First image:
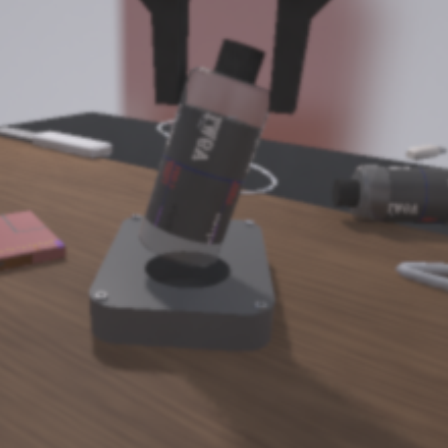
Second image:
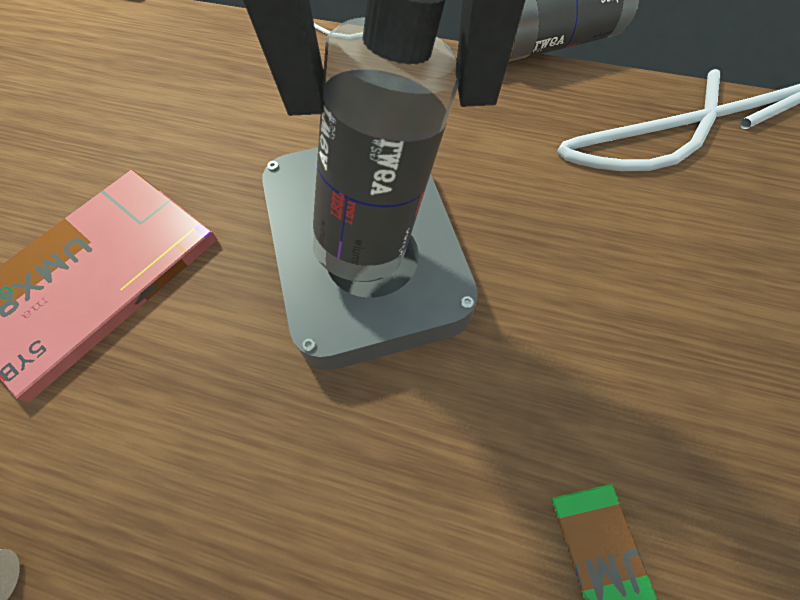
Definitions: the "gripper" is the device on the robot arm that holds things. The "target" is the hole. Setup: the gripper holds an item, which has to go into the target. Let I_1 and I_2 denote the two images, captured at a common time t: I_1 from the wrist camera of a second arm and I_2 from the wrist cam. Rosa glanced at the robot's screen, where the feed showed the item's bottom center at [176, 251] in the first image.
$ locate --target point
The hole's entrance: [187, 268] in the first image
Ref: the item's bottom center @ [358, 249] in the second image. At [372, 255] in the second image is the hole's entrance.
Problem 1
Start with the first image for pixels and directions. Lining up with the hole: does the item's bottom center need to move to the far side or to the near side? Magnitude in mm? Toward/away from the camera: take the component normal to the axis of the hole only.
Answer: far side, 0.6 mm
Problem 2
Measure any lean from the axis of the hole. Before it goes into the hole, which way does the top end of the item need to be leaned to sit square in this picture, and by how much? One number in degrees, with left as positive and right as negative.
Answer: 16°
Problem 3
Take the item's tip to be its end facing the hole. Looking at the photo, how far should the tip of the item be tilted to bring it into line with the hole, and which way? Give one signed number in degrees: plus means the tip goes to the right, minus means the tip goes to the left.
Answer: 16°
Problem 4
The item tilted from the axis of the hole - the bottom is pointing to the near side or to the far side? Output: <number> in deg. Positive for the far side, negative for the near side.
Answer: -6
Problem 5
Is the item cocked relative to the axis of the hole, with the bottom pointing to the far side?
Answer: no
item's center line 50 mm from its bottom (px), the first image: [217, 128]
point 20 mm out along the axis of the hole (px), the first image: [189, 221]
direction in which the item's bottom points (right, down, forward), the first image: [-0.31, 0.92, 0.25]
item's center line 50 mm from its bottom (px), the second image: [382, 120]
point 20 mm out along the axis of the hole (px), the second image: [367, 223]
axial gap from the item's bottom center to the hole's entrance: 7.5 mm
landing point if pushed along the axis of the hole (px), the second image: [360, 260]
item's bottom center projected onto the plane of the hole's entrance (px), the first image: [175, 268]
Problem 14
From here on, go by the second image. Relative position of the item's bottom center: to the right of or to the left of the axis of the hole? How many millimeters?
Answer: left, 4.6 mm
